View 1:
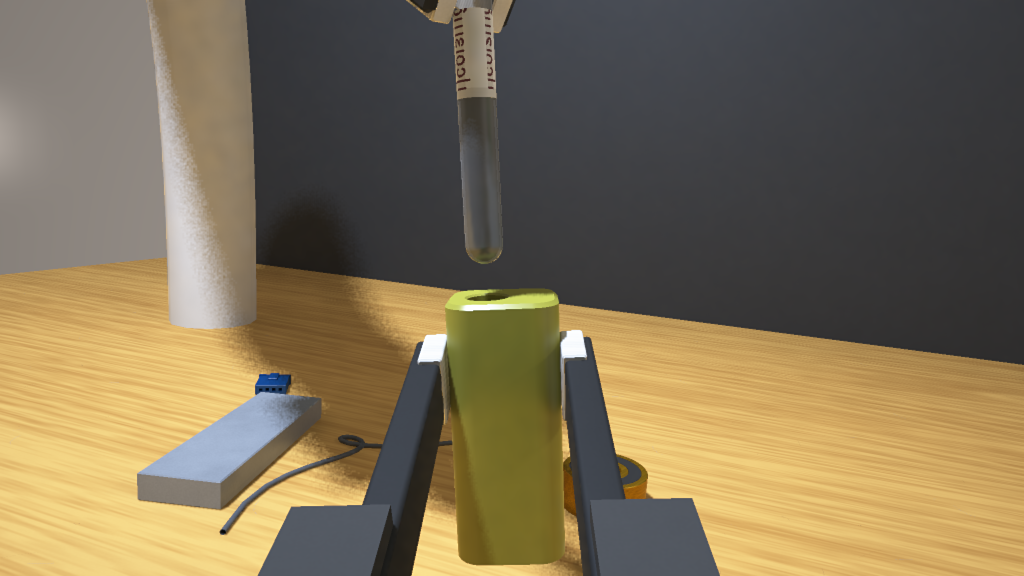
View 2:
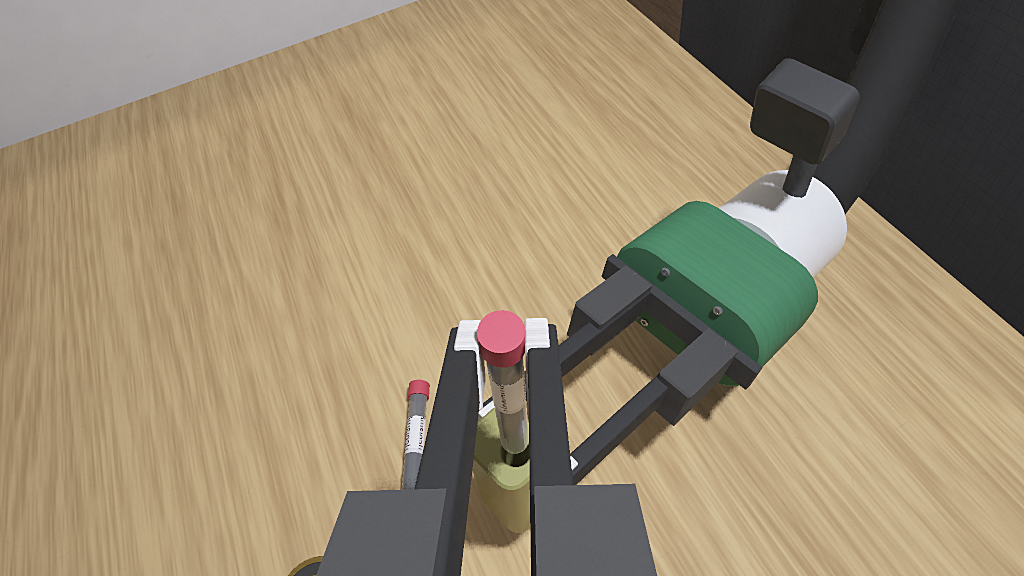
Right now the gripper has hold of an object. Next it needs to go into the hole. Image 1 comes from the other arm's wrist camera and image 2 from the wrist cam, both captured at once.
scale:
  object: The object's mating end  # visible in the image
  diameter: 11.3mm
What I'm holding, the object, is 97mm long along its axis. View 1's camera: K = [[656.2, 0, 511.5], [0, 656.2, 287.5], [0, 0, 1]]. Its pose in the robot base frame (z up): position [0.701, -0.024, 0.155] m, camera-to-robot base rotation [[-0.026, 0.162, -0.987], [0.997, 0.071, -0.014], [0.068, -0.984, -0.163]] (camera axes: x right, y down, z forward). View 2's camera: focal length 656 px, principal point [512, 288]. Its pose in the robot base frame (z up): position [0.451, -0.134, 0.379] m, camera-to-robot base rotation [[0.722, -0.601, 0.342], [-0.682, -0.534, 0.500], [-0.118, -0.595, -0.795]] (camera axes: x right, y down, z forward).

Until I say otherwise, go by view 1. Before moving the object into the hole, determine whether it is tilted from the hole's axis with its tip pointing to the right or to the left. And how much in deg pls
0°
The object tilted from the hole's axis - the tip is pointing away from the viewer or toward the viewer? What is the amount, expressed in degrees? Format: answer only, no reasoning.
0°
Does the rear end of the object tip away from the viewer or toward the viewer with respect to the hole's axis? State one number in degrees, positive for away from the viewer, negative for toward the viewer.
0
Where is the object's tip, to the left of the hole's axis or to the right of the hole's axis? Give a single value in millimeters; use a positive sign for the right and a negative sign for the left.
-0.2
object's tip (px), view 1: [485, 263]
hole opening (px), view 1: [487, 296]
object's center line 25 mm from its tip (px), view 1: [480, 179]
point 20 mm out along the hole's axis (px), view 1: [484, 231]
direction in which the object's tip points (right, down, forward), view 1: [0.04, 0.99, 0.15]
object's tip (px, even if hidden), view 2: [515, 443]
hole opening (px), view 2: [515, 451]
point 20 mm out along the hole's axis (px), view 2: [513, 435]
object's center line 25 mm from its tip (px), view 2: [512, 421]
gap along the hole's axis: 10.3 mm
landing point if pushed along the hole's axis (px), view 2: [516, 451]
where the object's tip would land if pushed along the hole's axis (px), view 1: [486, 297]
